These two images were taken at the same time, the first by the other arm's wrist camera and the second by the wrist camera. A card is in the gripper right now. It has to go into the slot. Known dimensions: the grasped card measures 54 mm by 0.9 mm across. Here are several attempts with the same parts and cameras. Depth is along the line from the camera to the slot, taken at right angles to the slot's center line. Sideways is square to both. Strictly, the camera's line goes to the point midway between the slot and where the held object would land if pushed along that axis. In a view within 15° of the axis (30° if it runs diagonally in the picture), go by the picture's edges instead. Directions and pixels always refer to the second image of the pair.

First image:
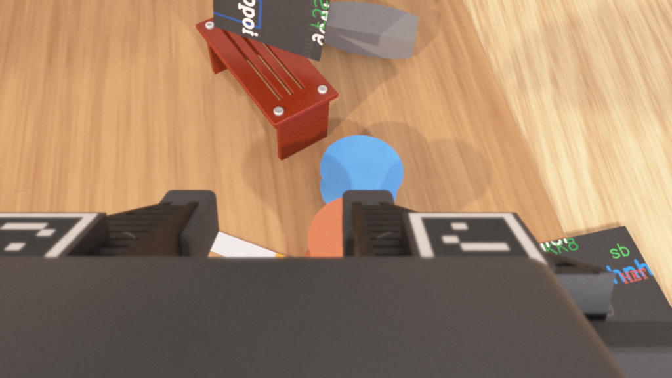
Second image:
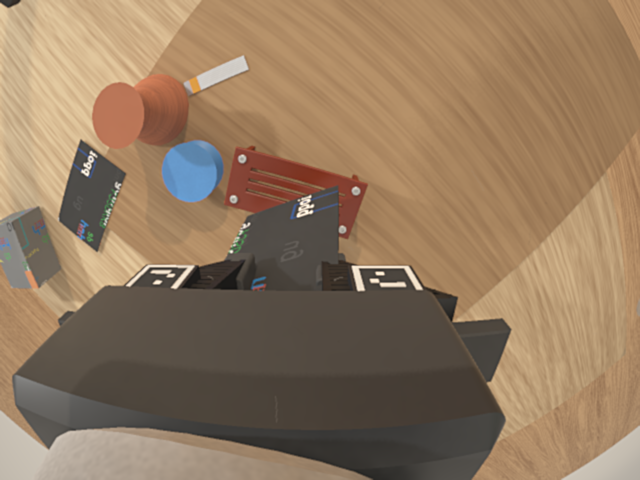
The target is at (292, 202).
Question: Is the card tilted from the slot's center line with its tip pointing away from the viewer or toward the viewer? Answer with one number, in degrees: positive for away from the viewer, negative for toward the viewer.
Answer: -7
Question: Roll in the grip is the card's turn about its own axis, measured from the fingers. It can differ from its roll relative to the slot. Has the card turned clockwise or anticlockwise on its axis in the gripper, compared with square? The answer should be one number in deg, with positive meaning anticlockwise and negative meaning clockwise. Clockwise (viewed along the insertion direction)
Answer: 21
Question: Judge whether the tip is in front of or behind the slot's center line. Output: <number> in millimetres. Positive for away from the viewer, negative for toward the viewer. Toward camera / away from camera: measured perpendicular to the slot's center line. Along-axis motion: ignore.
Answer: -3.5

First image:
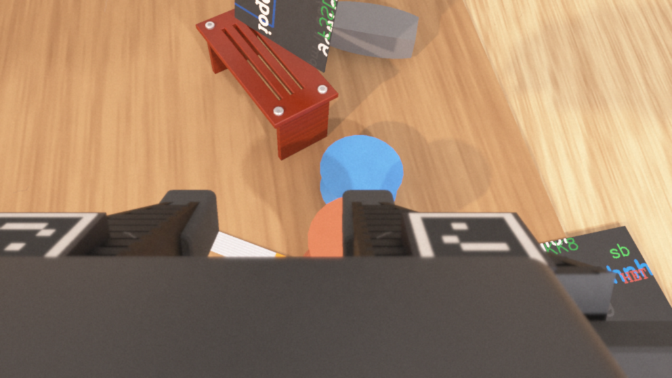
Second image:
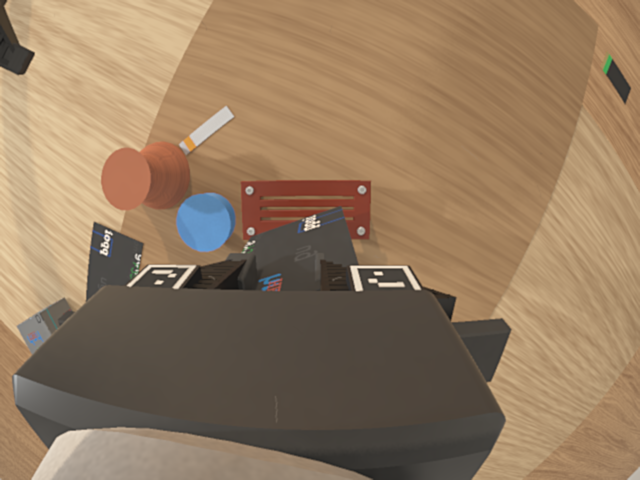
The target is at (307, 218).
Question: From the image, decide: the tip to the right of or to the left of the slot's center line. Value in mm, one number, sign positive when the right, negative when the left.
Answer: -6.3
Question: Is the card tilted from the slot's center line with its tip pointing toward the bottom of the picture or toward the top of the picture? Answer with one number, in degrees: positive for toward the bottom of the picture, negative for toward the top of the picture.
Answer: -7
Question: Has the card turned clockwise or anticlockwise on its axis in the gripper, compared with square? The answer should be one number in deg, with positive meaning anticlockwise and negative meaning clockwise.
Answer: 19
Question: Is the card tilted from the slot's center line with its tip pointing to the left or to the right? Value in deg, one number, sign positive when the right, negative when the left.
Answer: 0

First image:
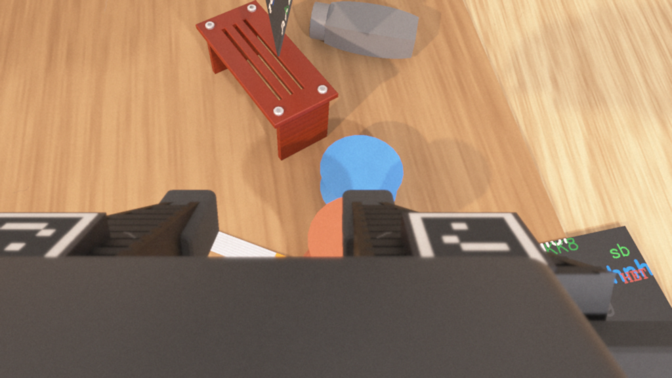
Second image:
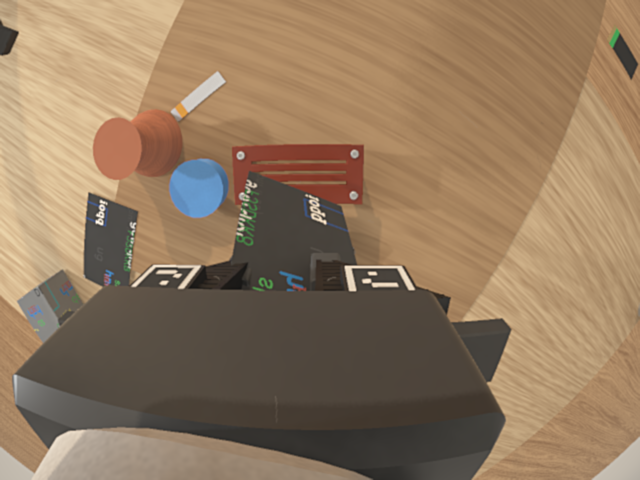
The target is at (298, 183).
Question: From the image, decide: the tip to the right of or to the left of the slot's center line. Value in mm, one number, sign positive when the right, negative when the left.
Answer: -0.1
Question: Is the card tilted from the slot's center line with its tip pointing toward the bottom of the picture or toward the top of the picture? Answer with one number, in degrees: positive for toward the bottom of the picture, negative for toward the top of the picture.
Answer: -19
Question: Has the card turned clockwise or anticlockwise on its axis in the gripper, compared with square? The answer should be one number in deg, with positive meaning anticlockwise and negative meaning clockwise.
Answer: -27
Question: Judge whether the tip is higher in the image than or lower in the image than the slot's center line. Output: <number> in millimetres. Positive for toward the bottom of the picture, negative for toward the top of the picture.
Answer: 0.2
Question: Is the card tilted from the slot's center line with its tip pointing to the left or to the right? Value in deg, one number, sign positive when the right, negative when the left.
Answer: -5

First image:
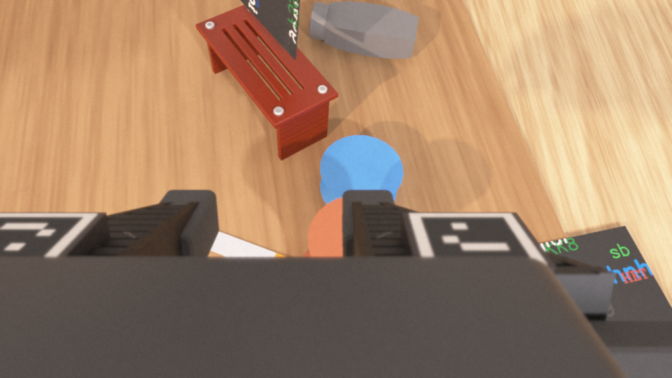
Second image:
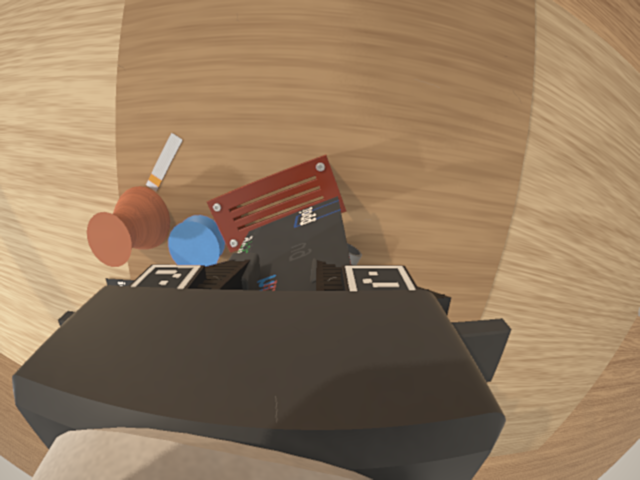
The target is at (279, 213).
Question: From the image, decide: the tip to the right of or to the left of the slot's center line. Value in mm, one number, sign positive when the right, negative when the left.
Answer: 7.0
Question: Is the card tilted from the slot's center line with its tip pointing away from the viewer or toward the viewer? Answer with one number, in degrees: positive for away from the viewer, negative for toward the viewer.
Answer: -3
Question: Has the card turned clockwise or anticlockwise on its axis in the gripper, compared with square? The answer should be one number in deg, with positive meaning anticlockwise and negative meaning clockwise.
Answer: 22
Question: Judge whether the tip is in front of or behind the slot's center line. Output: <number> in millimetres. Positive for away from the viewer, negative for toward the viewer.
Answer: -5.2

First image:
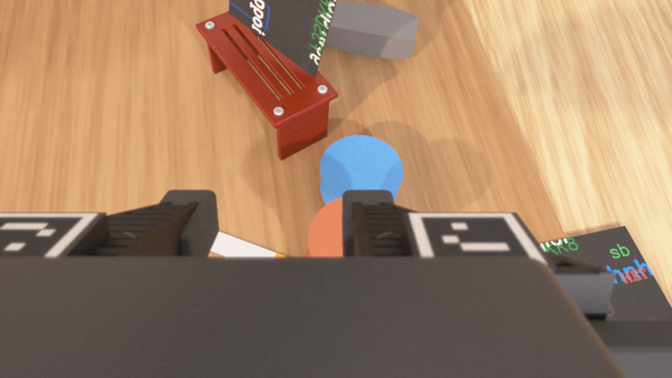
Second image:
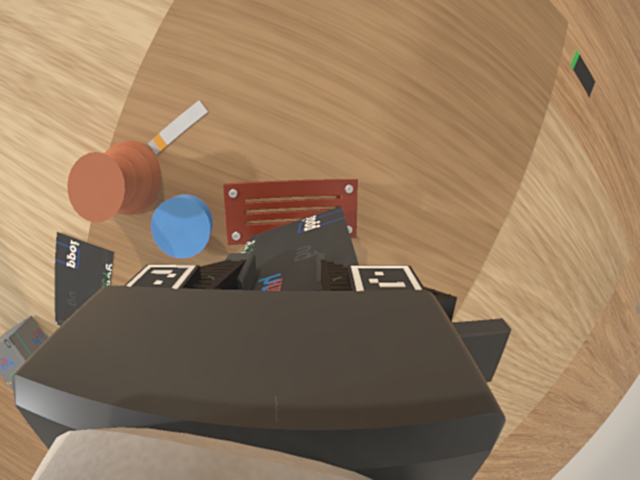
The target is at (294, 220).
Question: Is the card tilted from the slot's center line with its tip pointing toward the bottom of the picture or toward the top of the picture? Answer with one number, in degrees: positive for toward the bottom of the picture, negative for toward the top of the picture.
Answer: -3
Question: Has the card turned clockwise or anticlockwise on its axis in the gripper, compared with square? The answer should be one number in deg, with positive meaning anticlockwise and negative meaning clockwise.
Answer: 19
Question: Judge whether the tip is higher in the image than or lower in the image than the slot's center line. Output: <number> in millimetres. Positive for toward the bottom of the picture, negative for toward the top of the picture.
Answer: -0.3
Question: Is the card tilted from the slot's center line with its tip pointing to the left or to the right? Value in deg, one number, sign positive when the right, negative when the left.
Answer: 10

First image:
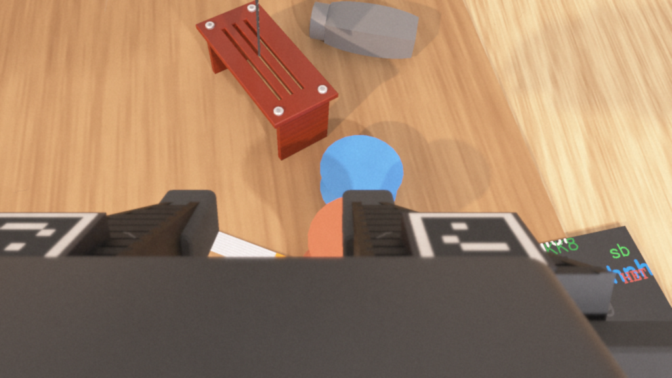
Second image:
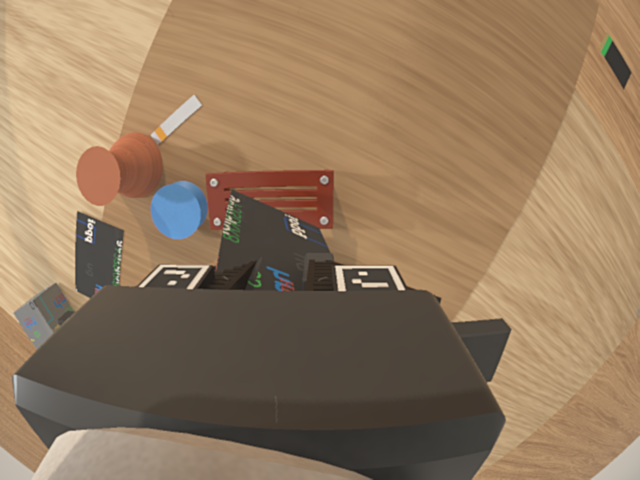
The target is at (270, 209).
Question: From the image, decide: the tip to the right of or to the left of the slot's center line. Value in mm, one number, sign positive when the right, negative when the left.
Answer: 3.3
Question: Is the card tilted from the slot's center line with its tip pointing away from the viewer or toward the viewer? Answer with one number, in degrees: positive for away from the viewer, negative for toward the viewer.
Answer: -1
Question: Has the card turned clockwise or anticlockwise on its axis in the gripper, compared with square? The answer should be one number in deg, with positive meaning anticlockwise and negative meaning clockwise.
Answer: -30
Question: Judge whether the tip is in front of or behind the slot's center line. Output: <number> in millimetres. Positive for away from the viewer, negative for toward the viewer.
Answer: -6.0
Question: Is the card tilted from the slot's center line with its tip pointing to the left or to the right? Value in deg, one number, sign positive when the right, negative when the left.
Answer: -13
